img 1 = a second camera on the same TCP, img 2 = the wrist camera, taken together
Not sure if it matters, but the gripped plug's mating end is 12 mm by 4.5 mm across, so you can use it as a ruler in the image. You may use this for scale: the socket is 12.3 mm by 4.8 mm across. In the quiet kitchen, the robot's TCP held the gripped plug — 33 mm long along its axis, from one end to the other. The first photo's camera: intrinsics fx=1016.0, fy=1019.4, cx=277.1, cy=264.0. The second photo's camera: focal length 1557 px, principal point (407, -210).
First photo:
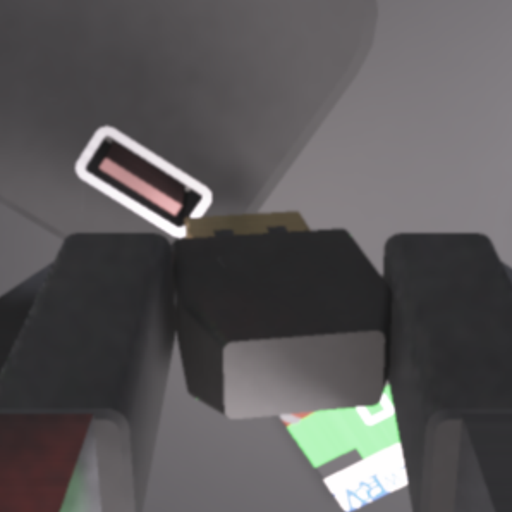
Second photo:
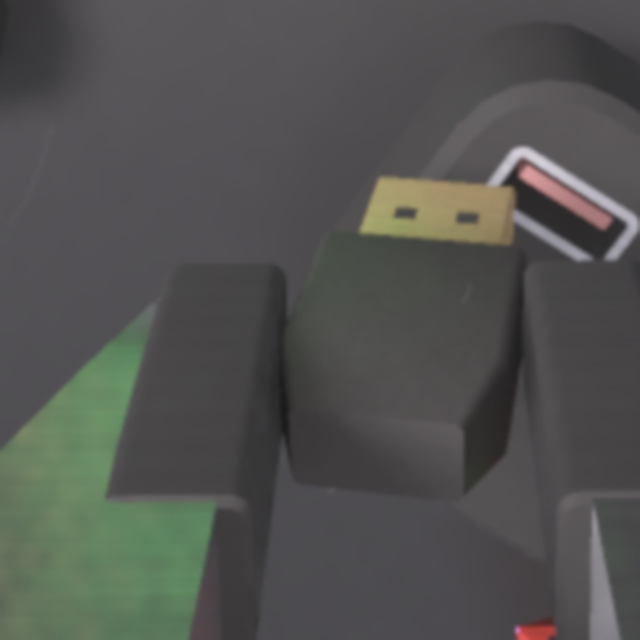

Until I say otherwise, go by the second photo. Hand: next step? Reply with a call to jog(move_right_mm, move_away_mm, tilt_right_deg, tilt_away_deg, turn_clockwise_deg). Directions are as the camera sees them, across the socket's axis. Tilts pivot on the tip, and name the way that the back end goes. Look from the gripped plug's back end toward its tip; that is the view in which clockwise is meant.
jog(10.2, 4.7, 10, -2, 35)
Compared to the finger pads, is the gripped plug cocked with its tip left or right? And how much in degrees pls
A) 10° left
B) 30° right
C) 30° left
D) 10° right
D
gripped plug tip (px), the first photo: (242, 234)
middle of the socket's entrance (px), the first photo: (144, 182)
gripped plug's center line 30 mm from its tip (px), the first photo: (298, 360)
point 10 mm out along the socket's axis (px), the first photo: (132, 217)
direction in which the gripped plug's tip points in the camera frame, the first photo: [-0.17, -0.35, 0.92]
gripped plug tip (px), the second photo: (446, 203)
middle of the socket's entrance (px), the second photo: (561, 209)
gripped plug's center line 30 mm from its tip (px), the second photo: (382, 430)
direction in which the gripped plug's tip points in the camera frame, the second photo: [0.17, -0.28, 0.94]
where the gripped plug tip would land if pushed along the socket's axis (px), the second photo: (445, 173)
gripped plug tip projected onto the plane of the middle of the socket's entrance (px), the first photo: (243, 214)
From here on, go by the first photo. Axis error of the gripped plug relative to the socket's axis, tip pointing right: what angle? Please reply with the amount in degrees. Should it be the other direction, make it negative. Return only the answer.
-9
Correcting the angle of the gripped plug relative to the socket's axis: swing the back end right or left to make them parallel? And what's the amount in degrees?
left, 9°
